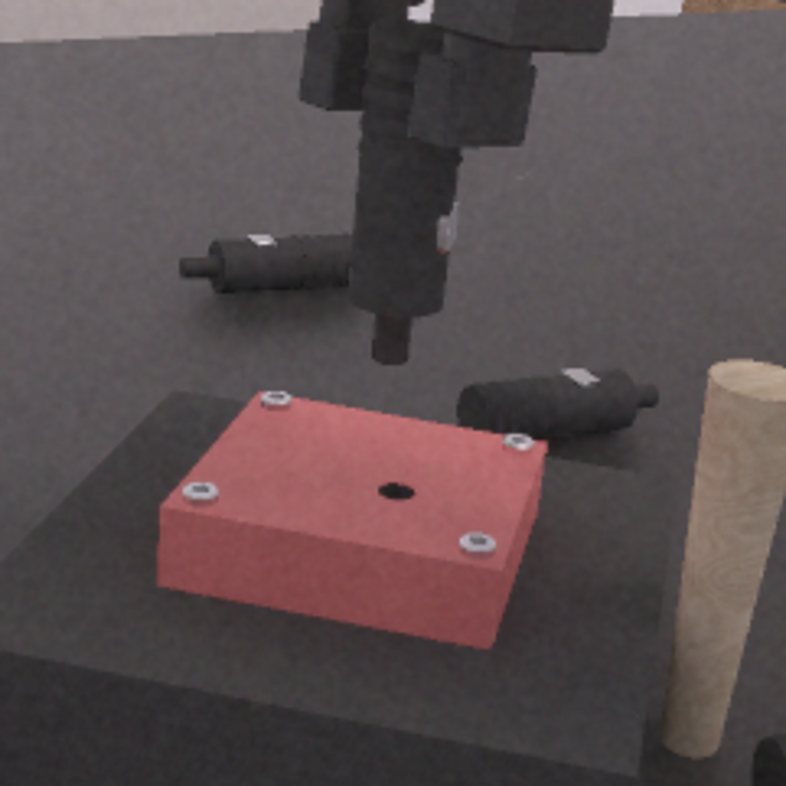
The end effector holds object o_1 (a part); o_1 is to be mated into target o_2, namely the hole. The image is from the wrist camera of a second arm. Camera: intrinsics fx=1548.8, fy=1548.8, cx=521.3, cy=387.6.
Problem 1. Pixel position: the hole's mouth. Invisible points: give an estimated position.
x=396, y=491
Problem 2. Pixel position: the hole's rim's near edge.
x=395, y=500
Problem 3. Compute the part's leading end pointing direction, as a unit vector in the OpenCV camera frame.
[-0.12, 0.92, 0.38]
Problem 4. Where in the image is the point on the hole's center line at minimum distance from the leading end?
x=409, y=365
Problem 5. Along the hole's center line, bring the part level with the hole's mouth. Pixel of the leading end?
x=376, y=484
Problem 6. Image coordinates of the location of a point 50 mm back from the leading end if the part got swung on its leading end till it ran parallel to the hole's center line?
x=416, y=93
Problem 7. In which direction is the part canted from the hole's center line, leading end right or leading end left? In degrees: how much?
0°
